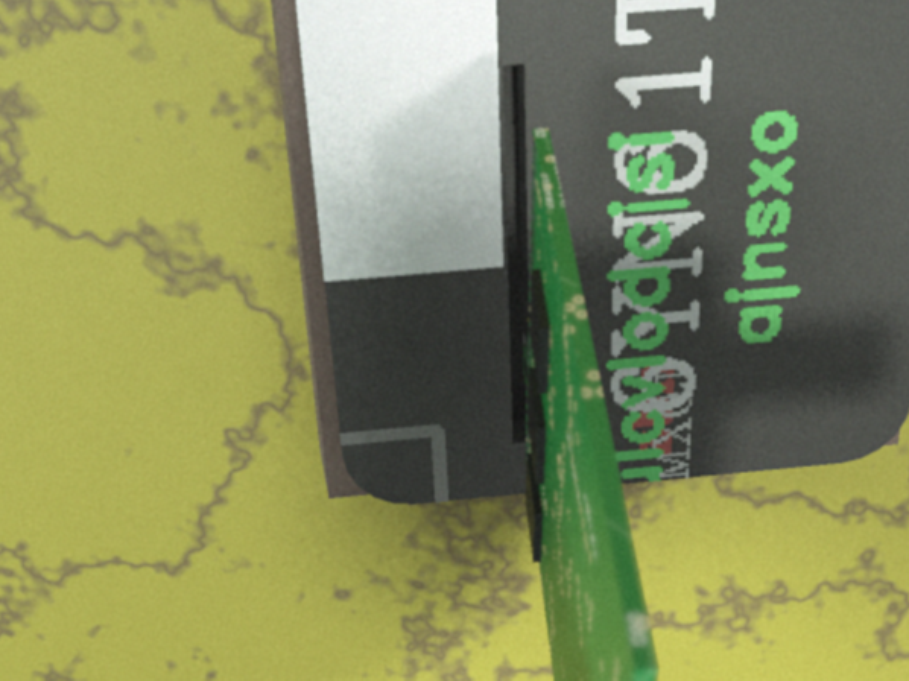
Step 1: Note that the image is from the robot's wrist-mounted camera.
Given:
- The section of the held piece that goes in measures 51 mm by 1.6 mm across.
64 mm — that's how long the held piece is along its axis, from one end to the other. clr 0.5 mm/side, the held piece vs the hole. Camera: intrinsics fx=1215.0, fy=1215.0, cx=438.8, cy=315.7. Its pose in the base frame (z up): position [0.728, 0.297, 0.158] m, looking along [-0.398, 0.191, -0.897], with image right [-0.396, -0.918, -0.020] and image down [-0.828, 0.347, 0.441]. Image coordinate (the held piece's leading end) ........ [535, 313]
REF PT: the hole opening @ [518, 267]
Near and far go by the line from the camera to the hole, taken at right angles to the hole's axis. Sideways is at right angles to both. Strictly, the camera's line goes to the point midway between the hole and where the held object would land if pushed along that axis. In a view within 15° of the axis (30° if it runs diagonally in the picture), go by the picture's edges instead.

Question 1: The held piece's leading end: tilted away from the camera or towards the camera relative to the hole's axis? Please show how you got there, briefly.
Leading end at [535, 313]
30 mm back along its center line: [566, 514]
If it were straight, that would be at [587, 450]
The difference has a component of 59.9 px away from the camera
At about 8.54 px/mm, that's 59.9 / 8.54 = 7.0 mm
Its rear end leans asin(7.0 / 30) = 13° that way, so its leading end points towards the camera
Answer: Towards
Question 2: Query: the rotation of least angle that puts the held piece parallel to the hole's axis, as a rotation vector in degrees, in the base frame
[9, 13, 2]
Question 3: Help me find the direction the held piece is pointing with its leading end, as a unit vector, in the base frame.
[0.27, -0.05, -0.96]
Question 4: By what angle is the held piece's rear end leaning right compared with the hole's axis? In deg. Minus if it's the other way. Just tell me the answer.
-8
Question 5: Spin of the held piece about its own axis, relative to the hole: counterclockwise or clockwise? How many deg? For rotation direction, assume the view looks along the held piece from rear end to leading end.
0 degrees
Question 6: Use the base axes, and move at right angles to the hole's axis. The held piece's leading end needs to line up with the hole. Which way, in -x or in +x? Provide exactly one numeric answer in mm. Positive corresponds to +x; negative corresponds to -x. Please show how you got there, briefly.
Move right ≈ 0.0 mm, along [-0.04, -0.99, -0.11]
Move away from the camera ≈ -0.1 mm, along [-1.00, 0.05, -0.04]
x: 0.0 × -0.04 + -0.1 × -1.0 = 0.1 mm
Answer: +0.1
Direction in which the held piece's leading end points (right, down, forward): [-0.04, -0.66, 0.75]
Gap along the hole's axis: 13.2 mm
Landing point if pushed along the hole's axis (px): [518, 268]
